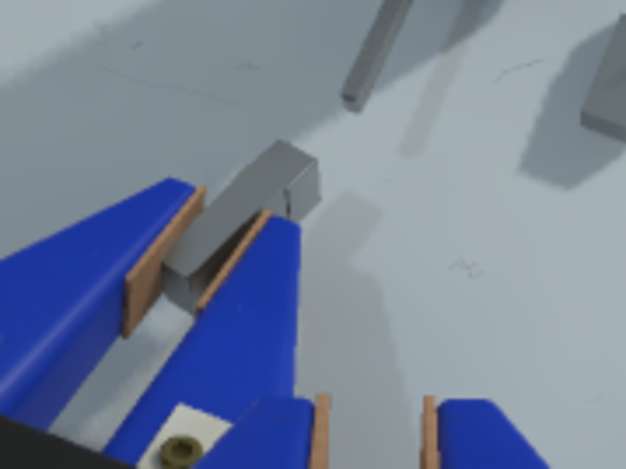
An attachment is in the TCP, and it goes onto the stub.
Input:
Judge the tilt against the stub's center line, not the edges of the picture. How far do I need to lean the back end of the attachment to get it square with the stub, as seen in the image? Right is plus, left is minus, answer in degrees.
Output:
18°
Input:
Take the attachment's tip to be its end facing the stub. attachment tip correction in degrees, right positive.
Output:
-18
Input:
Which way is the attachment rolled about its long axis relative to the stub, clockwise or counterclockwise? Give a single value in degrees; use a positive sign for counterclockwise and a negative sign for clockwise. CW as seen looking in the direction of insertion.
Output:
2
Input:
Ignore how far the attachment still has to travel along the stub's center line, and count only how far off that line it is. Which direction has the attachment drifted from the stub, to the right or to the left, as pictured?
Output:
It has drifted to the left.
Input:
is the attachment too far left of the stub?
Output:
yes
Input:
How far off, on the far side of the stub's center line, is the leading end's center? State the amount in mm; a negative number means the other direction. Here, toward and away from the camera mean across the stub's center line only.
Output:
4.6
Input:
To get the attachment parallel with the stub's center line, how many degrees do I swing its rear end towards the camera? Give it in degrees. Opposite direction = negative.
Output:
-11
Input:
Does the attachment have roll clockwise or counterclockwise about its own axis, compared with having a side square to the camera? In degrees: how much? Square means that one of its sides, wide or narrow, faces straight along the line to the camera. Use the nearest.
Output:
Counterclockwise, 31°
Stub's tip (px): (349, 106)
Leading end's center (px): (300, 169)
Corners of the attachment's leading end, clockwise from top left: (278, 136), (319, 159), (322, 200), (282, 178)
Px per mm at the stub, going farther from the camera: 2.2
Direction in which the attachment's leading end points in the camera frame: [0.54, -0.59, 0.60]
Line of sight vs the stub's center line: 67°
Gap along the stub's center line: 13.0 mm
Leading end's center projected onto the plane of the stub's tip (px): (329, 108)
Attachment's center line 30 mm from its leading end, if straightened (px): (228, 319)
